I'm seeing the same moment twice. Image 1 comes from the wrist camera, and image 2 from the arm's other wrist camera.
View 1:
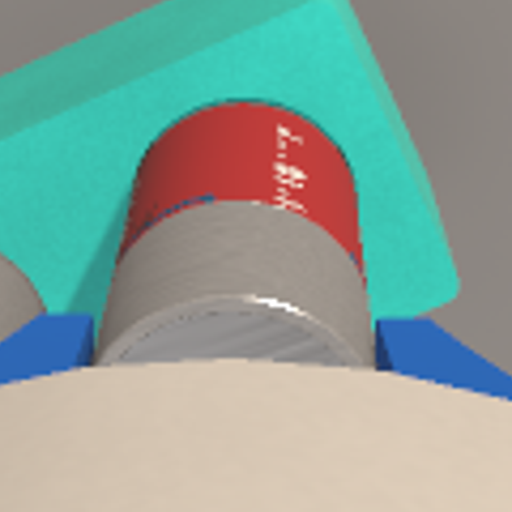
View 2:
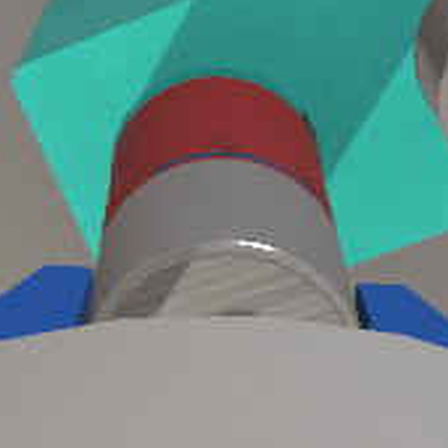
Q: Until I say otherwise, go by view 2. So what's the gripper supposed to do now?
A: It's lined up and straight, so push it straight in.
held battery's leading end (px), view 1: (244, 208)
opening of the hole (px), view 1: (244, 206)
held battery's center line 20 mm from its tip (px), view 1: (239, 282)
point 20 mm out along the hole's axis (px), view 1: (242, 278)
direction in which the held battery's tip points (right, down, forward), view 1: [0.04, -0.33, 0.94]
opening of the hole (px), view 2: (216, 168)
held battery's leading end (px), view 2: (216, 174)
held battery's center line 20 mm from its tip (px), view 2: (218, 239)
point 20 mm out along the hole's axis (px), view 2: (216, 232)
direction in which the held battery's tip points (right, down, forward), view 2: [-0.01, -0.31, 0.95]
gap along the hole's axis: 1 mm
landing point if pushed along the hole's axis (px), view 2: (216, 170)
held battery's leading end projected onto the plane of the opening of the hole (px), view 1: (244, 203)
